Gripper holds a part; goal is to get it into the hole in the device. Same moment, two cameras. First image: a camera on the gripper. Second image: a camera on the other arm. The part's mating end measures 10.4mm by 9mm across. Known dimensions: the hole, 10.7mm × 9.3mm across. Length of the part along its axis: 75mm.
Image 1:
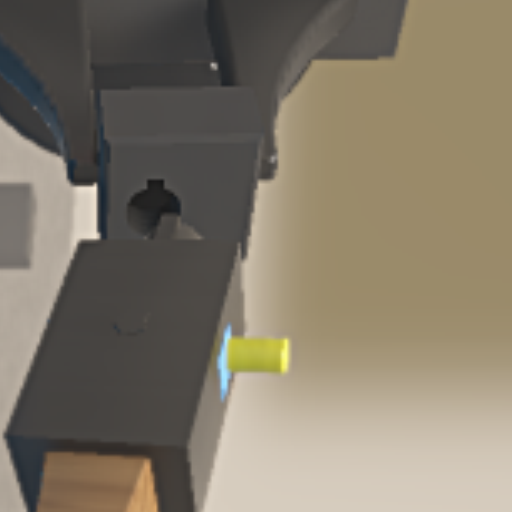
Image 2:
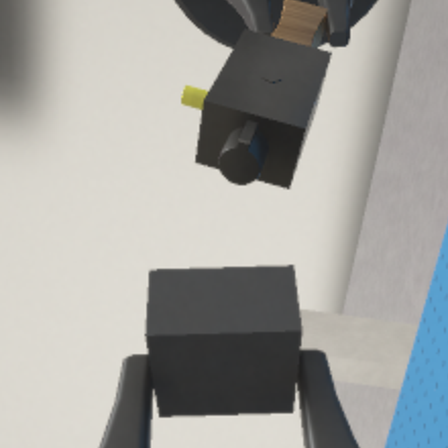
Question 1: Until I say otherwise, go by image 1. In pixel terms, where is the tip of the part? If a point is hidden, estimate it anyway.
[174, 248]
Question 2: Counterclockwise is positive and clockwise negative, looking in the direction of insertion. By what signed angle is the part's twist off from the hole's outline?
+10°
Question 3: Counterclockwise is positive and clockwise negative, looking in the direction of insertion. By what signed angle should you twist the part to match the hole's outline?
-10°
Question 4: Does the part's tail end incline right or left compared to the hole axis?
left
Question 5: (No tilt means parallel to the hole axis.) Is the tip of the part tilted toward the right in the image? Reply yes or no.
yes
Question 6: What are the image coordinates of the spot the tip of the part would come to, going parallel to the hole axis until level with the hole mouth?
[158, 142]
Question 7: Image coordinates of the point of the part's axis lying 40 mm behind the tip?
[111, 456]
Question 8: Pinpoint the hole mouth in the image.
[153, 212]
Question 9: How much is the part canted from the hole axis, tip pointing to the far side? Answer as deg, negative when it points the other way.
-1
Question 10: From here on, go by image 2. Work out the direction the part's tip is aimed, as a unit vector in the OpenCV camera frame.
[-0.25, 0.71, -0.66]
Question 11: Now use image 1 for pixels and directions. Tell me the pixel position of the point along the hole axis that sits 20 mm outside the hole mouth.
[163, 285]
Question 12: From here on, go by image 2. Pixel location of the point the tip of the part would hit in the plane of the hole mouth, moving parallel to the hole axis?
[245, 265]
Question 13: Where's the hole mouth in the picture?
[245, 312]
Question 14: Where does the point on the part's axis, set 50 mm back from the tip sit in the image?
[285, 61]
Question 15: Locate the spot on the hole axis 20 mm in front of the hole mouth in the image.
[240, 241]
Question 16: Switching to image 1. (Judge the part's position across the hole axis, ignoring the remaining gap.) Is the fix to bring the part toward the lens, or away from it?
Away from the lens, 12.2 mm.
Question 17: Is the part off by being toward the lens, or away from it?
Toward the lens, 12.2 mm.
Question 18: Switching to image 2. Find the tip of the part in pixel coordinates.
[238, 167]
